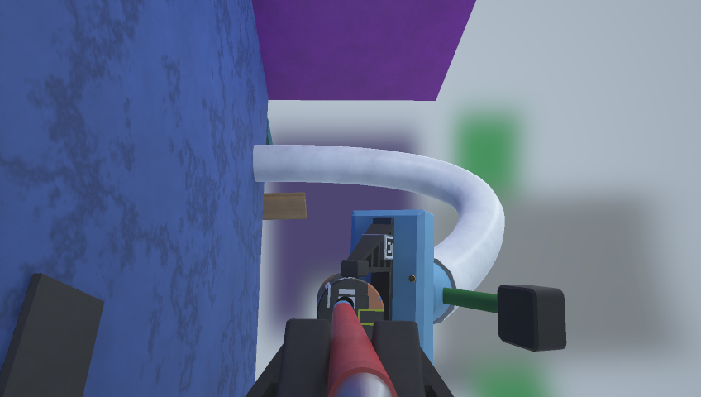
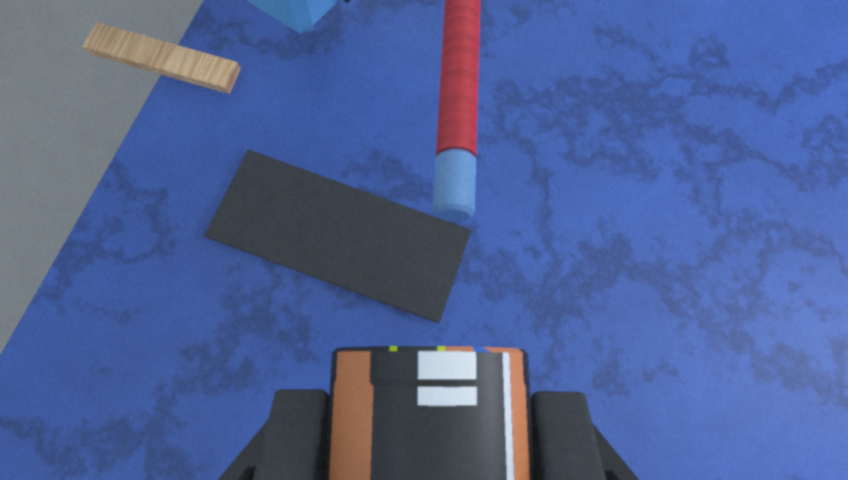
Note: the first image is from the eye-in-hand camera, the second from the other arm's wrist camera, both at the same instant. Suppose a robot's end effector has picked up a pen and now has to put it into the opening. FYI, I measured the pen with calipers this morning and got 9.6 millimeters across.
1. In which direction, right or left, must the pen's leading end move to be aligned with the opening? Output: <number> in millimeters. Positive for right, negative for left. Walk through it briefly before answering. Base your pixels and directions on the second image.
Leading end at (453, 215), opening at (447, 349)
Gap along the axis ≈ 29.8 mm
Pushed straight in, it lands at (454, 350)
Its miss has a component of 6.9 px right
Scale that way ≈ 4.83 px/mm
Offset = 6.9 / 4.83 = 1.4 mm
So: -1.4

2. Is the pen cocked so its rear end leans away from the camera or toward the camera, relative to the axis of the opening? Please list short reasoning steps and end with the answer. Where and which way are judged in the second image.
Leading end at (453, 215)
50 mm back along its center line: (461, 35)
If it were straight, that would be at (451, 28)
The difference has a component of 6.8 px away from the camera
At about 2.68 px/mm, that's 6.8 / 2.68 = 2.5 mm
Its rear end leans asin(2.5 / 50) = 3° that way, so its leading end points toward the camera
So: Away

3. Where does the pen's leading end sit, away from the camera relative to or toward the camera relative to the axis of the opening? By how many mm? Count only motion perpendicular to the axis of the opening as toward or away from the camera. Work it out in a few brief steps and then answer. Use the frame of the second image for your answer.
Leading end at (453, 215), opening at (447, 349)
Gap along the axis ≈ 29.8 mm
Pushed straight in, it lands at (454, 350)
Its miss has a component of 0.4 px away from the camera
Scale that way ≈ 0.13 px/mm
Offset = 0.4 / 0.13 = 3.1 mm
So: 3.1 mm away

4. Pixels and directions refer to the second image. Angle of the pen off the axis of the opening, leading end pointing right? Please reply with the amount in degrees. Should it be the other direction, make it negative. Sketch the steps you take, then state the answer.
Leading end at (453, 215)
50 mm back along its center line: (461, 35)
If it were straight, that would be at (451, 28)
The difference has a component of 9.3 px right
At about 3.9 px/mm, that's 9.3 / 3.9 = 2.4 mm
Its rear end leans asin(2.4 / 50) = 3° that way, so its leading end points left
So: -3
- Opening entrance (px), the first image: (344, 305)
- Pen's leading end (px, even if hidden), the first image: (342, 310)
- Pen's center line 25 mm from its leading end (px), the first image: (343, 316)
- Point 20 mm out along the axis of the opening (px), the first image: (347, 311)
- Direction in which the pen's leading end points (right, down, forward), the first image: [-0.04, 0.19, 0.98]
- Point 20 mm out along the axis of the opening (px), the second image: (447, 254)
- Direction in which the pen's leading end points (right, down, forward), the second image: [-0.06, 0.95, -0.30]
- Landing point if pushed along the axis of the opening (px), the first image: (339, 302)

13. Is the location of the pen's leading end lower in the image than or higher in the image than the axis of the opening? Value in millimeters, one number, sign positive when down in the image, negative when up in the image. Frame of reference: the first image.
-1.7

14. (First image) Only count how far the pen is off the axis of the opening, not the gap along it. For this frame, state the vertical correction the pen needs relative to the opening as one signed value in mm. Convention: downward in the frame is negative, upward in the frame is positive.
-1.7 mm
